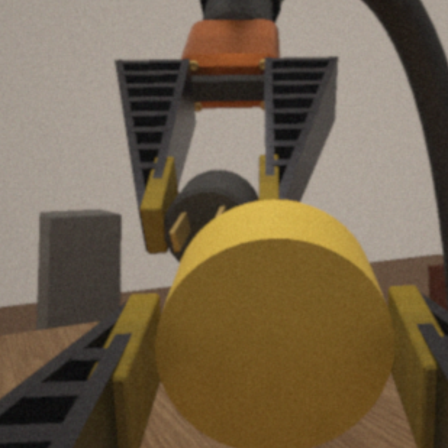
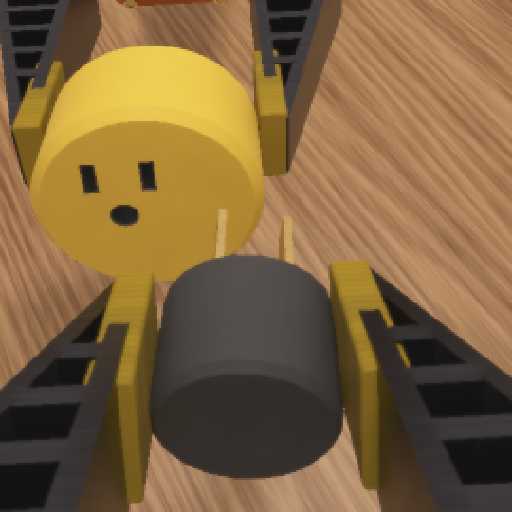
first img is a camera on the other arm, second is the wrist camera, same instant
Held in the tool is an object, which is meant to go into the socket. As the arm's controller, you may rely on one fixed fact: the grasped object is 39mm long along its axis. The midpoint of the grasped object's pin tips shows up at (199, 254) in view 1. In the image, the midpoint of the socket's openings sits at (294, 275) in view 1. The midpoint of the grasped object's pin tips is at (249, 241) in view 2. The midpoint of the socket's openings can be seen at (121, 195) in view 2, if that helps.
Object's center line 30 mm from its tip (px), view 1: (216, 217)
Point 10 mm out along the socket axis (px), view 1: (293, 259)
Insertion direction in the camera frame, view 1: [0.04, 0.19, -0.98]
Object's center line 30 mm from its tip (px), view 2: (246, 377)
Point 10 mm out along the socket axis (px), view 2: (116, 228)
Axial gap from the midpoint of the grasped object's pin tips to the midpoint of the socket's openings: 15.3 mm
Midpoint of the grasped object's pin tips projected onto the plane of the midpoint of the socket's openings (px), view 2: (246, 189)
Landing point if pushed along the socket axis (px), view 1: (191, 279)
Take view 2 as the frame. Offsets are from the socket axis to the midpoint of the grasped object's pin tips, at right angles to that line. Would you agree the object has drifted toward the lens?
Yes
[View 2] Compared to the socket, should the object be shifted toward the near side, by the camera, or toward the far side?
Toward the far side, 2.9 mm.
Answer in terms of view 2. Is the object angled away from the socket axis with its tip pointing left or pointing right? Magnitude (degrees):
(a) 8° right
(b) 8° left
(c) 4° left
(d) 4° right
d
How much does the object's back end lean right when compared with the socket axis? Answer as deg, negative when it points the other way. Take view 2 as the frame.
-4
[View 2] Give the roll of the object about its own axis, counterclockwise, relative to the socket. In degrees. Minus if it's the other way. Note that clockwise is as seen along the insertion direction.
-10
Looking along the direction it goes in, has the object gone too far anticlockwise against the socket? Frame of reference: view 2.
No
